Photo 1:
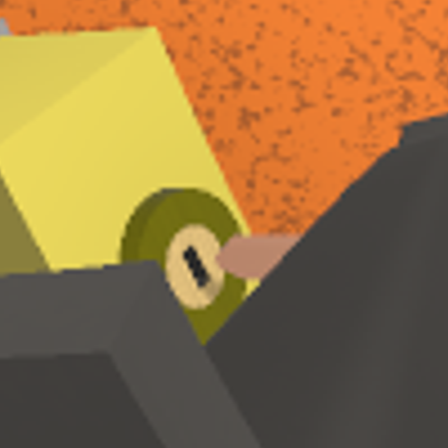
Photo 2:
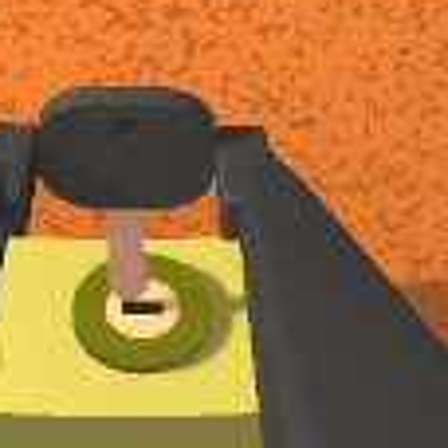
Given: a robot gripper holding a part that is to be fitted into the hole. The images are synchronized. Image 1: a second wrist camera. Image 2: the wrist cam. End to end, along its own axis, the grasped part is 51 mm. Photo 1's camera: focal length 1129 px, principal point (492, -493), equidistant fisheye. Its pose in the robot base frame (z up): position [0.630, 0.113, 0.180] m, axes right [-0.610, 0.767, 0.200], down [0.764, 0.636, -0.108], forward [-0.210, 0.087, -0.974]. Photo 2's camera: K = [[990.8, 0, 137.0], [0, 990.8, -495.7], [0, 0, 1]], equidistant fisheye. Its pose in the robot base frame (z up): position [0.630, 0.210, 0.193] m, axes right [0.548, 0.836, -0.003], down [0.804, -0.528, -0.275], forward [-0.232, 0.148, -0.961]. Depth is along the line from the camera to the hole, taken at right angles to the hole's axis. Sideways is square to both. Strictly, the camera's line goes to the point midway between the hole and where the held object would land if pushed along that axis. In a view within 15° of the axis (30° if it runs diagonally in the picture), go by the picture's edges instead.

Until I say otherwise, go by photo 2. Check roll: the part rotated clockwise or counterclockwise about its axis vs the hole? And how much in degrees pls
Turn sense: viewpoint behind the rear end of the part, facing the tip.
Hard to tell from this view: probably between 22° clockwise and 9° counterclockwise. A closer look or another angle would help.

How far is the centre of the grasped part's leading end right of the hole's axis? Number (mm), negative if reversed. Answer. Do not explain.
-2.1

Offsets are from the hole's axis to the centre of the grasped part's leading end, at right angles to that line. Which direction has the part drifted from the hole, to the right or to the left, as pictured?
It has drifted to the left.

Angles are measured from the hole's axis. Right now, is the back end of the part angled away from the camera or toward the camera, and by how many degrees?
Away from the camera, 3 degrees

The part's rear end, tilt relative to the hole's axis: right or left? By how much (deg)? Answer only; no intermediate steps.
0°
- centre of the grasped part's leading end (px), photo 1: (220, 257)
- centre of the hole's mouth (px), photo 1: (196, 267)
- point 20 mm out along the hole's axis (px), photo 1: (314, 272)
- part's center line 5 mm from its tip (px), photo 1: (250, 258)
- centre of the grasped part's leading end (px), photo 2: (129, 294)
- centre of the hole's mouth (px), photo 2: (142, 308)
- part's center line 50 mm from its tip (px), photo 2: (125, 102)
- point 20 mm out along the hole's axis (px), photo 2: (141, 252)
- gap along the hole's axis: 5.5 mm
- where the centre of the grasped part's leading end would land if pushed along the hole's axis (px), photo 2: (129, 308)
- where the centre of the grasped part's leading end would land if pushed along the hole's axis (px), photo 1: (189, 255)
